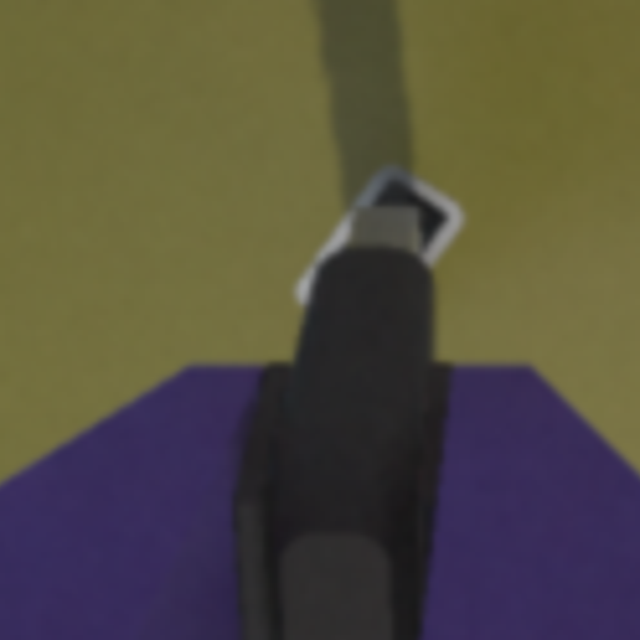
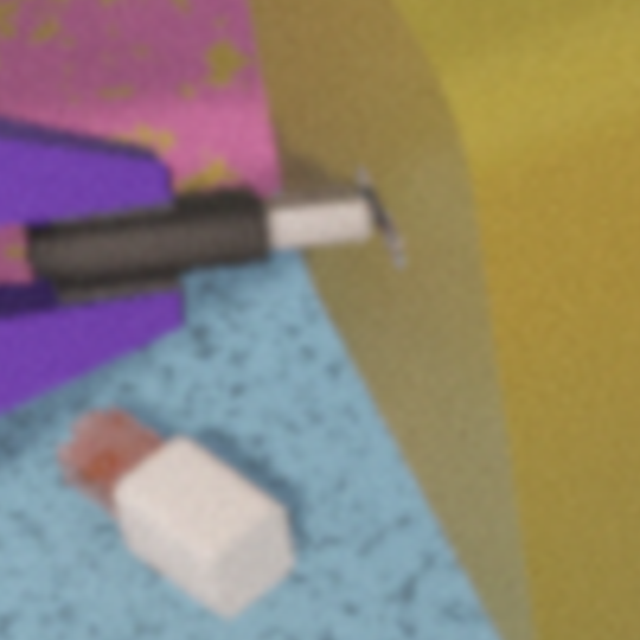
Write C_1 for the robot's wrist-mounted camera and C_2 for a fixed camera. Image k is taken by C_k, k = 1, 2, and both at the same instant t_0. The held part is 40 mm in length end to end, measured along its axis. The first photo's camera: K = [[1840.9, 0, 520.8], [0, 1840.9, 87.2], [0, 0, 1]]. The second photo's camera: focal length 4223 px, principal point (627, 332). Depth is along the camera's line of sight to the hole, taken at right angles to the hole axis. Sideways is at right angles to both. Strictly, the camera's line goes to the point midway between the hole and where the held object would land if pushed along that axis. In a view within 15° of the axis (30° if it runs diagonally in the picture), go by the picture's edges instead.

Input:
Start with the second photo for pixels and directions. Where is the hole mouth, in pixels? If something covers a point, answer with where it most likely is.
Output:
(380, 215)

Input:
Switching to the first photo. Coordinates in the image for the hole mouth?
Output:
(378, 256)

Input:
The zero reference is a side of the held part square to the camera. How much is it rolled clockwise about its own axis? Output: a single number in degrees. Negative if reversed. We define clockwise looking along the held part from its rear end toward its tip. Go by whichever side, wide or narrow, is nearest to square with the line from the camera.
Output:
-9

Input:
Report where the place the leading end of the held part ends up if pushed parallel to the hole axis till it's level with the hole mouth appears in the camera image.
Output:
(396, 268)

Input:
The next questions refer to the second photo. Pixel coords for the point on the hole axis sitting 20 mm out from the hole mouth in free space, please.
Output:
(222, 269)

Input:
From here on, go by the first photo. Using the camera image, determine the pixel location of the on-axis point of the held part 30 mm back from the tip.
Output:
(353, 527)

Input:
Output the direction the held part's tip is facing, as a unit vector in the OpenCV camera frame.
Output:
[0.00, -0.35, 0.94]

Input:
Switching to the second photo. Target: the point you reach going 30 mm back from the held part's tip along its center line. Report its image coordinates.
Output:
(110, 240)

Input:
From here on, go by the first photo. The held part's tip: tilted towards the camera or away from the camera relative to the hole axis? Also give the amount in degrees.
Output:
Away, 9°

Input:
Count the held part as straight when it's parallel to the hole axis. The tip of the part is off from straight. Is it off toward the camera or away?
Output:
away

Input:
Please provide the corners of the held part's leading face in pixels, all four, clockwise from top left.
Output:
(354, 205), (419, 205), (422, 359), (359, 359)

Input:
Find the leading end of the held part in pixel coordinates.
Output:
(388, 283)

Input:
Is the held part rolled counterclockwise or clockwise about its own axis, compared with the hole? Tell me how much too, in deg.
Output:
Counterclockwise, 33°

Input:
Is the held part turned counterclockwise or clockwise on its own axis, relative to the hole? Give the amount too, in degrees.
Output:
Counterclockwise, 33°

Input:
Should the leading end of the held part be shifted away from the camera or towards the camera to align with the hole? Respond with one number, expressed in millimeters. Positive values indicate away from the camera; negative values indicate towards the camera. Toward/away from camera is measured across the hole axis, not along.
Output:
-0.2

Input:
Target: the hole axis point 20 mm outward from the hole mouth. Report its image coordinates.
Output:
(292, 415)

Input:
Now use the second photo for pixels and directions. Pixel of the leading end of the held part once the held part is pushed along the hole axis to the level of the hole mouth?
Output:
(378, 205)

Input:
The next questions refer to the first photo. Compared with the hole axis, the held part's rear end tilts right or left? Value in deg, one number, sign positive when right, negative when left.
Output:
8

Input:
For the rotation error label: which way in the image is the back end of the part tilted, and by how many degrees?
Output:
Right, 8°

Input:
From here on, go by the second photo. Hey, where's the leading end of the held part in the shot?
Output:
(361, 211)

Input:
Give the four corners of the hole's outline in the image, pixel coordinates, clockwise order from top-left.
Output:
(359, 167), (396, 232), (400, 263), (364, 197)
